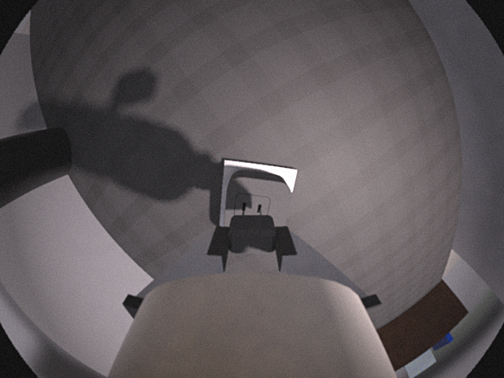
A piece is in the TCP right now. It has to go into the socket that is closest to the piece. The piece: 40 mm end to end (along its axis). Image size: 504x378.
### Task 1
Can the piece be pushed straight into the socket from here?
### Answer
No. Turn the piece 8 degrees clockwise, as seen from its back end. Then slide it straight in.
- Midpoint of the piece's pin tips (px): [252, 213]
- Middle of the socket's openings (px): [251, 207]
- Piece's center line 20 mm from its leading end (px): [252, 227]
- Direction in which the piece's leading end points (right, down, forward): [0.00, -0.32, 0.95]
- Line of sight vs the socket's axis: 27 degrees
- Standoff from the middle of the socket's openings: 10.8 mm
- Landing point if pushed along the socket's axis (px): [251, 207]
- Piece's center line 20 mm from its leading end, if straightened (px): [252, 228]
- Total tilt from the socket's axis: 2 degrees
